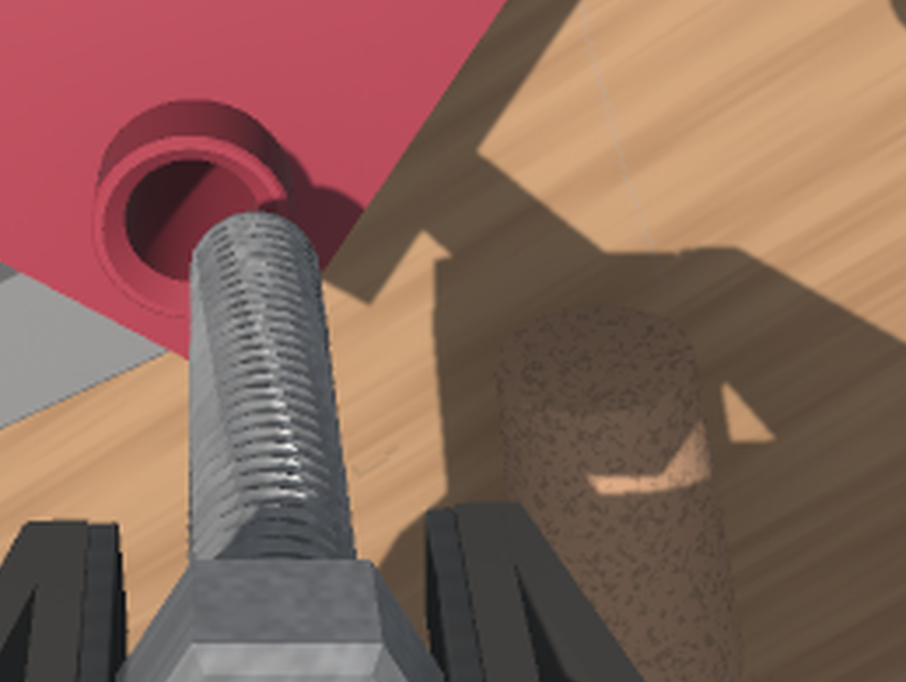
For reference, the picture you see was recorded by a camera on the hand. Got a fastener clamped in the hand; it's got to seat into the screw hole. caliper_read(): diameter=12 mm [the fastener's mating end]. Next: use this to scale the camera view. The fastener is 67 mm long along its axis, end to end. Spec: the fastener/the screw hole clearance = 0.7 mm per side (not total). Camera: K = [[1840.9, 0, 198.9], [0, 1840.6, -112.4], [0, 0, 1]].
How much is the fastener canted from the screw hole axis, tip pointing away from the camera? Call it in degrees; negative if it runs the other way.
2
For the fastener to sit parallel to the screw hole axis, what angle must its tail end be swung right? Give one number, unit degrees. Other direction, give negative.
-2
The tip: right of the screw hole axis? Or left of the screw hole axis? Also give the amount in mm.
right, 6 mm
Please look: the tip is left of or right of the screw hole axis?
right
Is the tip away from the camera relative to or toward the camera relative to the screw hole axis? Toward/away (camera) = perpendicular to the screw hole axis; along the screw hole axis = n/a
toward
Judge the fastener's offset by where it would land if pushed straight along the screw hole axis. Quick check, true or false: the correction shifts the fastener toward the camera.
False
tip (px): [254, 267]
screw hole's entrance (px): [191, 231]
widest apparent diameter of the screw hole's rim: 138 px
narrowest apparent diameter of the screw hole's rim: 123 px
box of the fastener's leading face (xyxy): [193, 210, 316, 323]
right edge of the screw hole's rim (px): [260, 234]
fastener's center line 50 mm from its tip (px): [275, 612]
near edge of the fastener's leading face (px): [257, 210]
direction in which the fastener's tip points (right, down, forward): [0.00, -0.26, 0.97]
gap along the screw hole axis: 9 mm
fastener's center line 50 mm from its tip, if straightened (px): [250, 637]
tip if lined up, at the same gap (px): [187, 276]
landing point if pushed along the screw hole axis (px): [255, 222]
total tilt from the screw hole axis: 3°
